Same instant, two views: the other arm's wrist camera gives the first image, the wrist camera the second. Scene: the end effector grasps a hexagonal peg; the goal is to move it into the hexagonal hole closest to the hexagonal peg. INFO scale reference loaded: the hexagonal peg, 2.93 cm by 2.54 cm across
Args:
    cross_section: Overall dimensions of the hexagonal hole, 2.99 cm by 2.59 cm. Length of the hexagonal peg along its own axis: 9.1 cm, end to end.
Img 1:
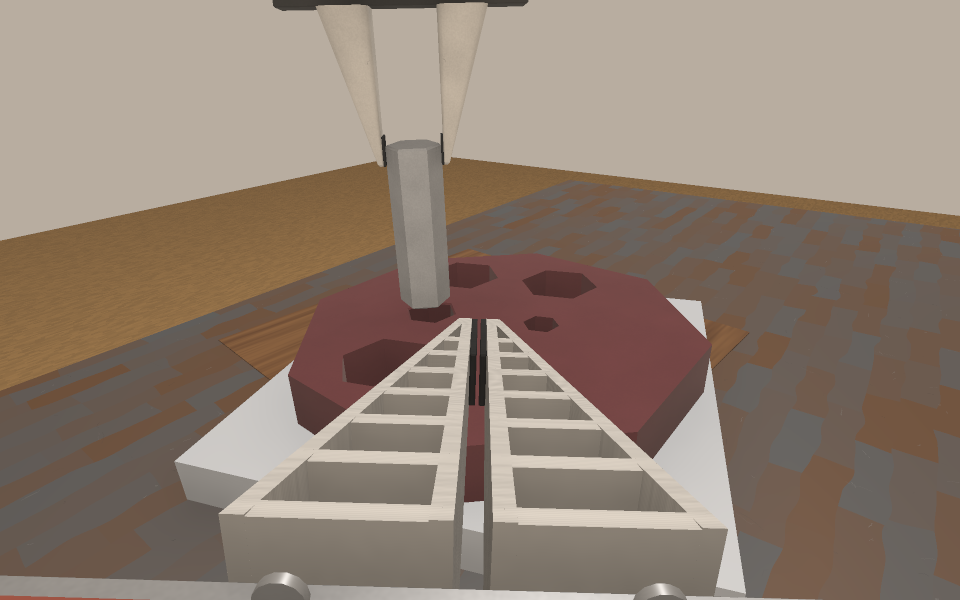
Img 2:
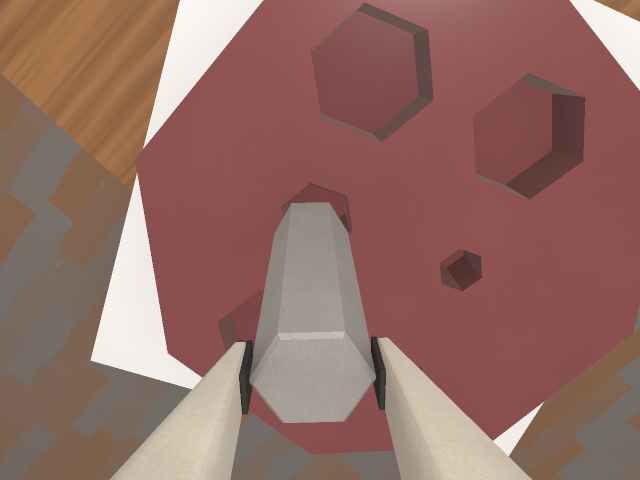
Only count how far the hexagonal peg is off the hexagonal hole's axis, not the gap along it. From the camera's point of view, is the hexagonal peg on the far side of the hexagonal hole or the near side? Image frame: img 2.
The far side
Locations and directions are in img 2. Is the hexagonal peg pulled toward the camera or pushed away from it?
pushed
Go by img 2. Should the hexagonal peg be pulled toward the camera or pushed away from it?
pulled
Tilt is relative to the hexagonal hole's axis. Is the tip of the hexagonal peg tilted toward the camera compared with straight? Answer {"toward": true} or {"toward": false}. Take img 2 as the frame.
{"toward": true}
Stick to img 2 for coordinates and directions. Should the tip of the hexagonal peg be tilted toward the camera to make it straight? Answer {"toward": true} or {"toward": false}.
{"toward": false}
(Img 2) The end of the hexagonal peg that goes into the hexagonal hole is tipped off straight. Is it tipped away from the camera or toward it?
toward
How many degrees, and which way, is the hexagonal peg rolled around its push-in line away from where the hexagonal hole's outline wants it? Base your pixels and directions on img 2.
21.6° counterclockwise.
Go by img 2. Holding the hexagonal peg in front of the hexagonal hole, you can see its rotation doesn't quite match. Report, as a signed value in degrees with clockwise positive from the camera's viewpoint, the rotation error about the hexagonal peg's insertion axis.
-21.6 degrees
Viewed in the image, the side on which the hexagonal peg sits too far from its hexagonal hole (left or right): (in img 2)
Left
